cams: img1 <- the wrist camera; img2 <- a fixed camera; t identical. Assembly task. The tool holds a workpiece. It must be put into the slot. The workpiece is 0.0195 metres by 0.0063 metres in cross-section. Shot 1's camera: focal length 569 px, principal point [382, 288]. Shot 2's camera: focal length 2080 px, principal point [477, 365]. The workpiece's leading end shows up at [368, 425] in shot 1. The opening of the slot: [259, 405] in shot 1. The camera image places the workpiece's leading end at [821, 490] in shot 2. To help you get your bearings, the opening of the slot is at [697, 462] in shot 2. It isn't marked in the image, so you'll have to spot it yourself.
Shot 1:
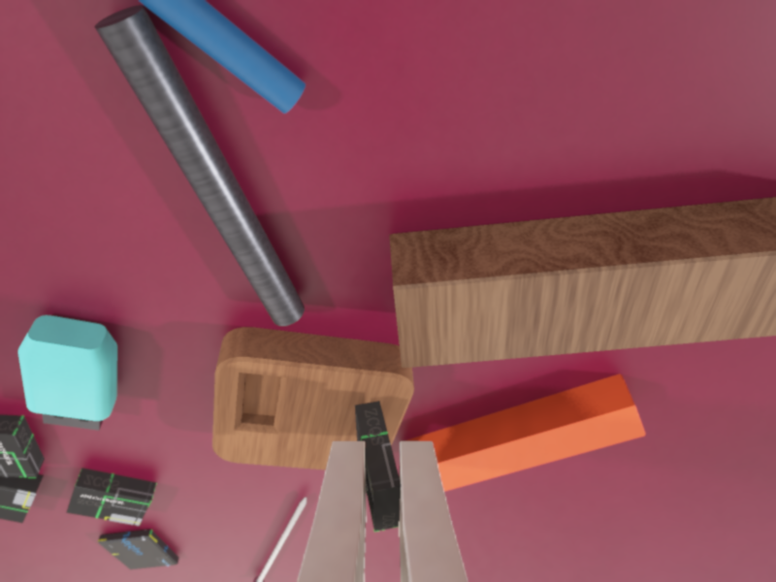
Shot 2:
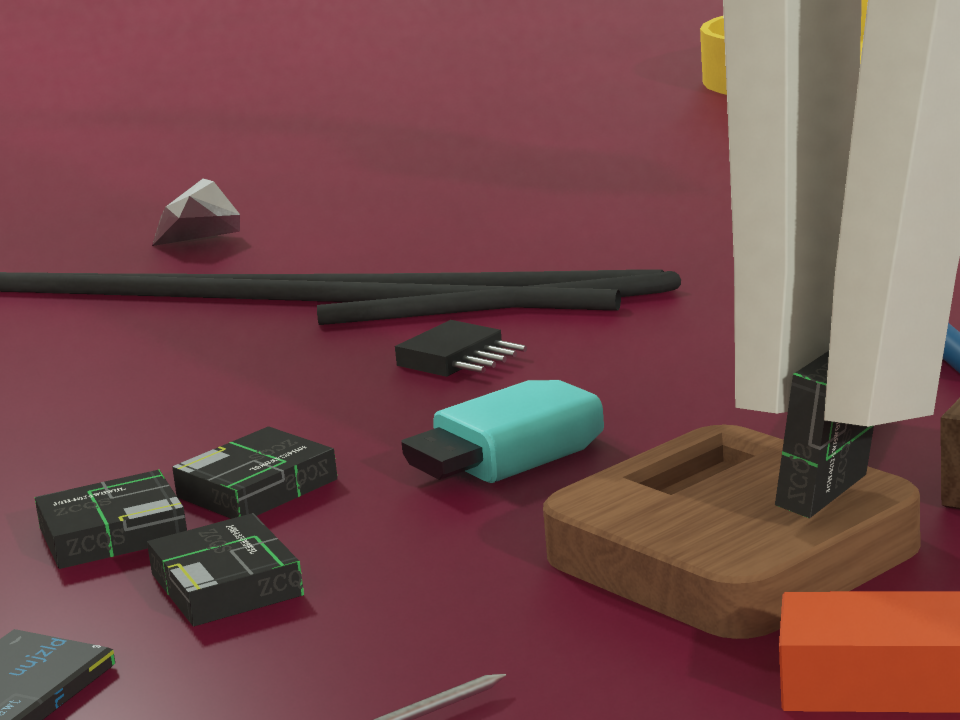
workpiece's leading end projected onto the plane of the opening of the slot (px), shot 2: [821, 506]
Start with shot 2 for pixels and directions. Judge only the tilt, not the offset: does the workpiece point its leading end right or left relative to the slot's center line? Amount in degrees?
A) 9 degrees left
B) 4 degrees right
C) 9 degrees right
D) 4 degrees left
A
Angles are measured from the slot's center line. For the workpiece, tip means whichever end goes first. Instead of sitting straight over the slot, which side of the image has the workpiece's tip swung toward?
Left
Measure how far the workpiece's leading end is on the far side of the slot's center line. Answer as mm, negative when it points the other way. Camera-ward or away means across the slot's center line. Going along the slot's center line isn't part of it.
-19.4
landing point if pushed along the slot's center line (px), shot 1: [367, 416]
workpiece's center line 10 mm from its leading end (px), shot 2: [829, 435]
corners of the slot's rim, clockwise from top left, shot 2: [634, 476], [722, 437], [759, 449], [671, 489]
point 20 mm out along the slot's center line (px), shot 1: [249, 477]
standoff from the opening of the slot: 2.8 mm
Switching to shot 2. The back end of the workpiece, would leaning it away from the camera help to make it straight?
Yes
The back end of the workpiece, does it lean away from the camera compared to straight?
No
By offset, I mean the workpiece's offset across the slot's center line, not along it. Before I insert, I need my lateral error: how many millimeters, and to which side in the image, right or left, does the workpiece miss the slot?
20.3 mm, right
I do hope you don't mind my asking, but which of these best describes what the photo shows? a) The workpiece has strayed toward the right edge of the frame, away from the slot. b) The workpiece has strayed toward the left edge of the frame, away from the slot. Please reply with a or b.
a
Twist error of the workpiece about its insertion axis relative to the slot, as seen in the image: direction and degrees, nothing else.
counterclockwise 13°
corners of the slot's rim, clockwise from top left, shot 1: [244, 376], [281, 380], [273, 430], [240, 427]
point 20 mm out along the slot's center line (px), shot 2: [691, 354]
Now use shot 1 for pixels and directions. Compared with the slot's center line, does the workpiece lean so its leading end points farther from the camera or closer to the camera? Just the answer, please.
farther
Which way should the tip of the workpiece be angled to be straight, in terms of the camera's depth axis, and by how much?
Toward the camera, 2°
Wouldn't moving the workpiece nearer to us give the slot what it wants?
Yes
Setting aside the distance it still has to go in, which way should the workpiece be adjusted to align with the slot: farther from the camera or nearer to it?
Nearer
